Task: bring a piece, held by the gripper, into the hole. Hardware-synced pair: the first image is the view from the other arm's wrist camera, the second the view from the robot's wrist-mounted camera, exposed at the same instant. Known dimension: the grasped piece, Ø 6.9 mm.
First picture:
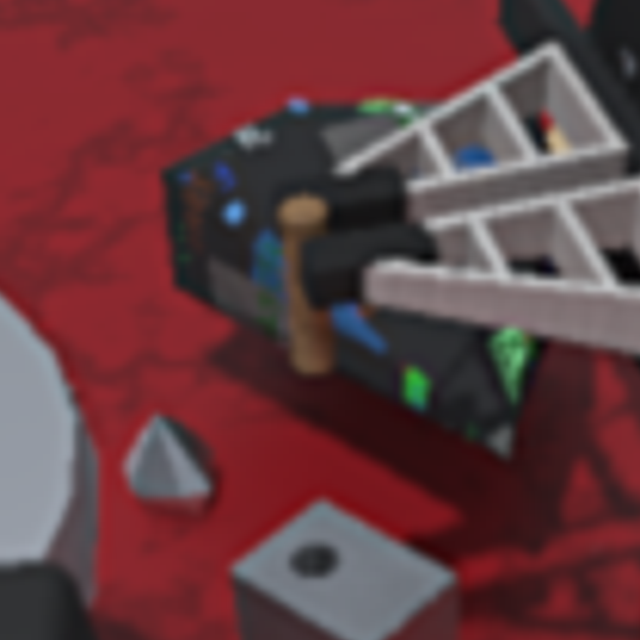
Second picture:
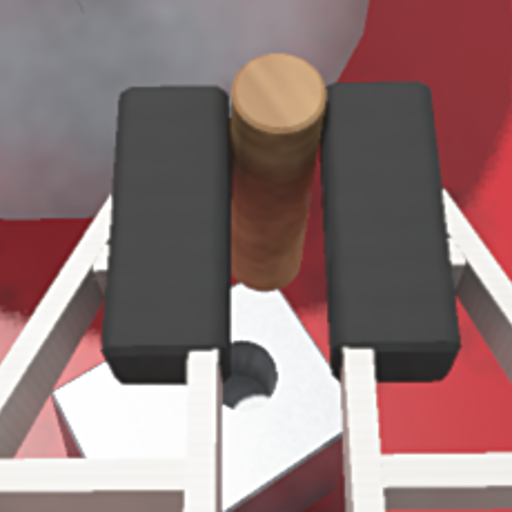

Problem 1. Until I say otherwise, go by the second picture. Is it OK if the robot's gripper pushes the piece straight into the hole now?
No. Move the piece 3 mm away from the camera. Then push it straight in.
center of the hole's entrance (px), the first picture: (315, 560)
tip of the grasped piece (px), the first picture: (315, 361)
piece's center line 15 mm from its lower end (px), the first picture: (309, 284)
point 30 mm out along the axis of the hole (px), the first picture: (301, 424)
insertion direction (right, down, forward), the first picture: [0.04, 0.80, 0.60]
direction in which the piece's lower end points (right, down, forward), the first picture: [0.03, 0.78, 0.62]
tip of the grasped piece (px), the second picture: (264, 258)
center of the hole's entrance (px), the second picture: (242, 375)
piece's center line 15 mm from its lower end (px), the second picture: (270, 182)
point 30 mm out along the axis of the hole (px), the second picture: (257, 278)
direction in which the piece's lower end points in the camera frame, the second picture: [-0.02, 0.62, 0.78]
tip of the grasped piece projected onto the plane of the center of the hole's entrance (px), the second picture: (241, 400)
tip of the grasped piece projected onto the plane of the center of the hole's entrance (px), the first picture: (332, 557)
